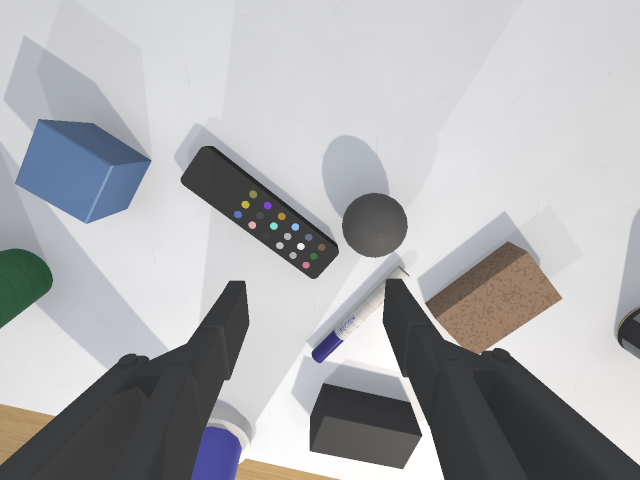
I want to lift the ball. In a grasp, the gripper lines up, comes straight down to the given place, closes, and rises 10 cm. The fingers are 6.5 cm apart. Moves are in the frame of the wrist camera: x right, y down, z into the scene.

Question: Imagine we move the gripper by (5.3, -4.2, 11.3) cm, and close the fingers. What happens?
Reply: It's held firmly, and lifts cleanly.

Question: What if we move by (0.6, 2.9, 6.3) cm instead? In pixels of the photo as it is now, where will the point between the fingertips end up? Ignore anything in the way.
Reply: (325, 324)

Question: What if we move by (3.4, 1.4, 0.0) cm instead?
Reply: (386, 330)

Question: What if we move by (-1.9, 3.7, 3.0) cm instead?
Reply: (283, 355)

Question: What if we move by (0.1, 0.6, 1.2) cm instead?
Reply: (317, 309)
